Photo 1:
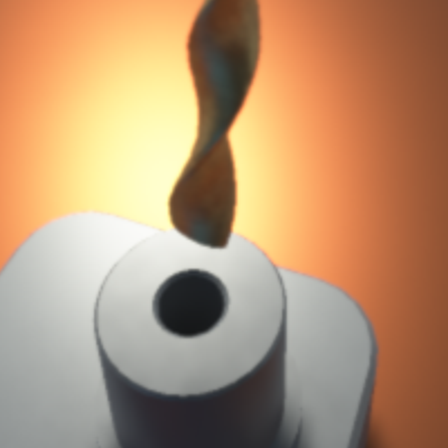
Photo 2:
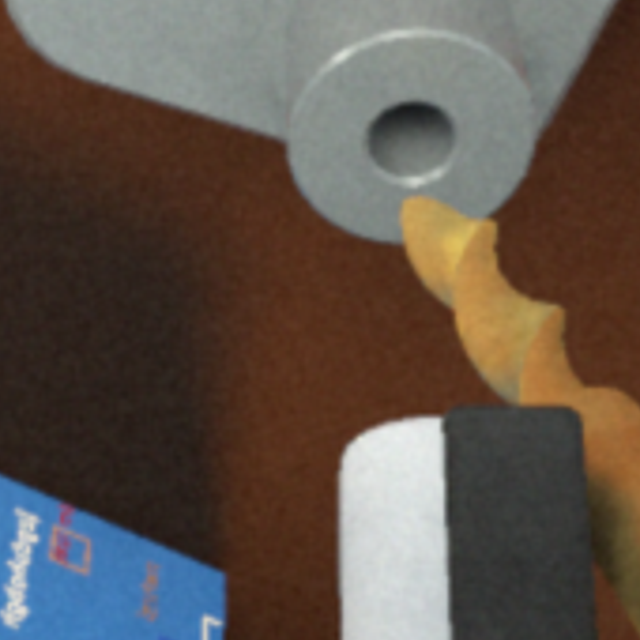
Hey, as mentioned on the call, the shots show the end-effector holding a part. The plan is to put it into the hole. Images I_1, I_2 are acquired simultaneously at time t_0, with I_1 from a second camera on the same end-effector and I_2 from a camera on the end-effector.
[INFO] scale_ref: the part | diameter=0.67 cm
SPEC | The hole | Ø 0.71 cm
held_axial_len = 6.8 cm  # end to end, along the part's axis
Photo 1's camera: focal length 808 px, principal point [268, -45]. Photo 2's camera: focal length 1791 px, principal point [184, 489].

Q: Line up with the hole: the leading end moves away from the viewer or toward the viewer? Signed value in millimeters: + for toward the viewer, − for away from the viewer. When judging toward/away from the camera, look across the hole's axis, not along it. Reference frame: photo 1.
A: -0.2

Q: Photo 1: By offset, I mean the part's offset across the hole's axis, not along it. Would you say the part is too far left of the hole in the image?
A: No

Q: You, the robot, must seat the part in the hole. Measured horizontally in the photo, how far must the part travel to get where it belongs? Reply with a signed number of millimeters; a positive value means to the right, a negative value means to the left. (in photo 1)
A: -1.3 mm

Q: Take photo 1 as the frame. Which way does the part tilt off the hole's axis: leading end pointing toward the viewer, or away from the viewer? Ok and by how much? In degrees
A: toward, 13°

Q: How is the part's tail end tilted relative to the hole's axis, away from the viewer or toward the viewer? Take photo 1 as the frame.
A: away
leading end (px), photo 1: [198, 232]
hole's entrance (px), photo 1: [190, 302]
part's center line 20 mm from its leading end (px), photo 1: [223, 45]
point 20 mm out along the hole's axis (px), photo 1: [179, 170]
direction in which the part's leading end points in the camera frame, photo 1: [-0.14, 0.94, 0.31]
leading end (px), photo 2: [438, 222]
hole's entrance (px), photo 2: [411, 143]
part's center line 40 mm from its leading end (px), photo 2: [598, 453]
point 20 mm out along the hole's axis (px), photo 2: [428, 289]
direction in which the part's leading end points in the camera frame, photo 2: [-0.10, -0.46, 0.88]
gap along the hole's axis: 11.3 mm
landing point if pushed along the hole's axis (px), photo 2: [428, 143]
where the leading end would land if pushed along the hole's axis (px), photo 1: [203, 302]

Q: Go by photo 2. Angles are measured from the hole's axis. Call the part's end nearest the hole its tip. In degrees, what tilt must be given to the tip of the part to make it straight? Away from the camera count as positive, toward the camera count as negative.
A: -13°

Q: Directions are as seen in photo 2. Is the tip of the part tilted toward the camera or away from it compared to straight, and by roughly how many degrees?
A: Away from the camera, 13°
